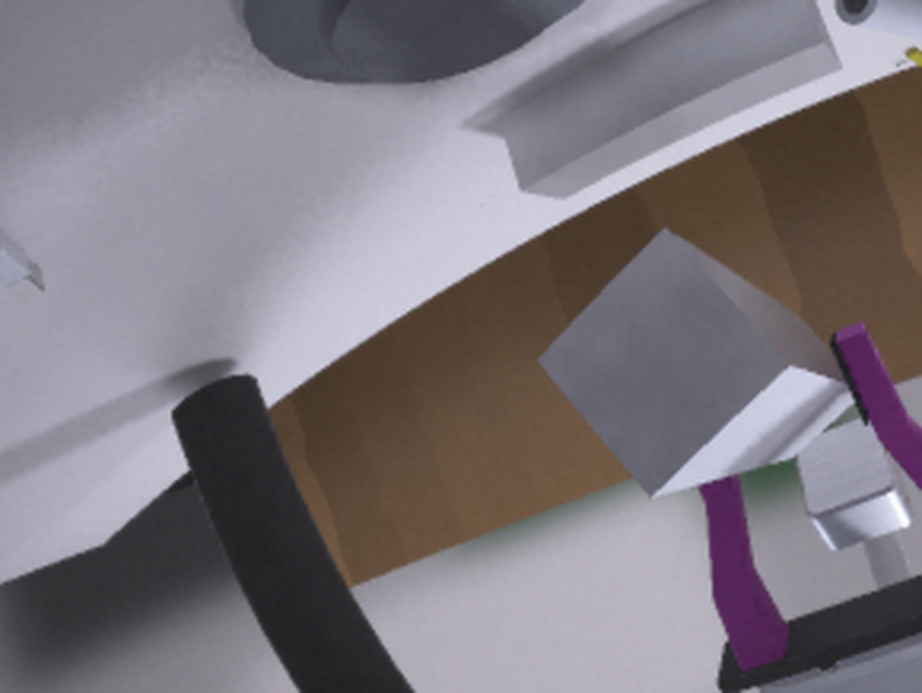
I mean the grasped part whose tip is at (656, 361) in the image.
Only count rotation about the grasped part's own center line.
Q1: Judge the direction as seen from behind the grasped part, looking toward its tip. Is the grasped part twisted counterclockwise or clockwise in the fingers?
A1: Clockwise
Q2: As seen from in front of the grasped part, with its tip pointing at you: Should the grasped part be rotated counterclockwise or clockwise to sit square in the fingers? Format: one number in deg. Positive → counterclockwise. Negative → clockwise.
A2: -21
